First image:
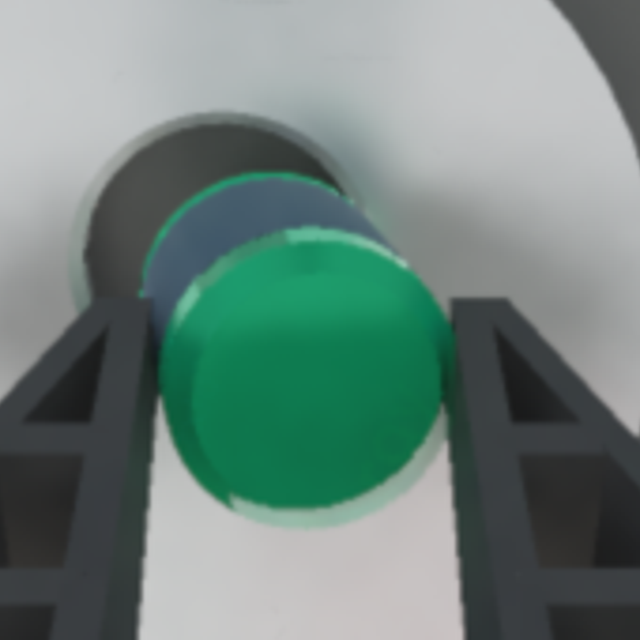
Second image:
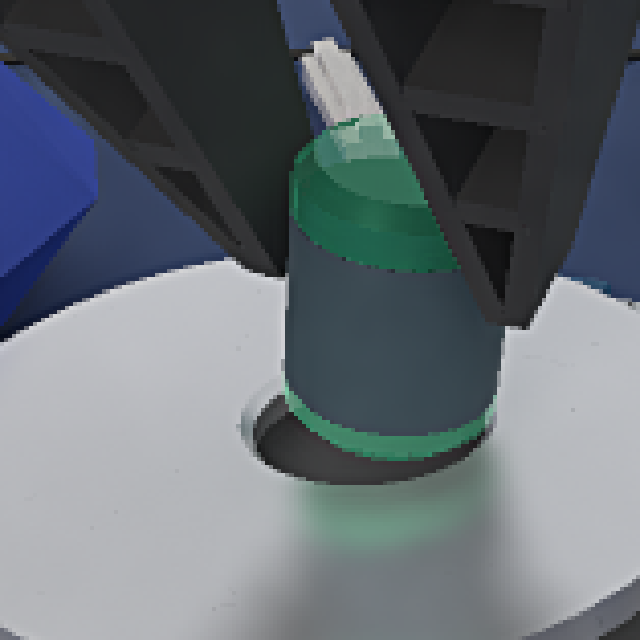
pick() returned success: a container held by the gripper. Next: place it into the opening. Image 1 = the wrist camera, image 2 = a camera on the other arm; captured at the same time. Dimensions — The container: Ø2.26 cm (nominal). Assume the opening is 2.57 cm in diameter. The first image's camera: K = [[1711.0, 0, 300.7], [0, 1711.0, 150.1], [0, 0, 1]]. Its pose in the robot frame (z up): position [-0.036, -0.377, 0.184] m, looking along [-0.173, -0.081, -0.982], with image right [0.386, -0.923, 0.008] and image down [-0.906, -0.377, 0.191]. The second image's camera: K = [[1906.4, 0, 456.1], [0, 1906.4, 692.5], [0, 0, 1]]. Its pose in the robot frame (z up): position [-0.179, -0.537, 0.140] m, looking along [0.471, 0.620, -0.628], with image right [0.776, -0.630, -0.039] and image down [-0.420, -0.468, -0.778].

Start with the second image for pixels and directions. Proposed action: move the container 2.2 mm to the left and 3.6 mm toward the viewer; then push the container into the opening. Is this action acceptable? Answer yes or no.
No. That move goes the wrong way. Tilt the container's rear end 7° to the left and 4° away from the viewer, pivoting on its leading end. Move the container 2.2 mm to the left and 3.6 mm away from the viewer. Then slide it straight in.
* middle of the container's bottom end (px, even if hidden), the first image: x=263, y=291
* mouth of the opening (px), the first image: x=222, y=263
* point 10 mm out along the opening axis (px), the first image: x=218, y=293
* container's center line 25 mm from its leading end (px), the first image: x=309, y=378
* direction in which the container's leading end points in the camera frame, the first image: [-0.16, -0.19, 0.97]
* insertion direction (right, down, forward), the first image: [-0.01, -0.19, 0.98]
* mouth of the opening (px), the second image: x=368, y=415
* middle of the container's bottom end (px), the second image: x=388, y=408
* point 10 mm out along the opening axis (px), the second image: x=362, y=333
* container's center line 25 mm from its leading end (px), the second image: x=407, y=196
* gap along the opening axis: 2.8 mm
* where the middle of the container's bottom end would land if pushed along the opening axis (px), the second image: x=390, y=430
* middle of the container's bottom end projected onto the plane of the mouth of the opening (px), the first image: x=264, y=282
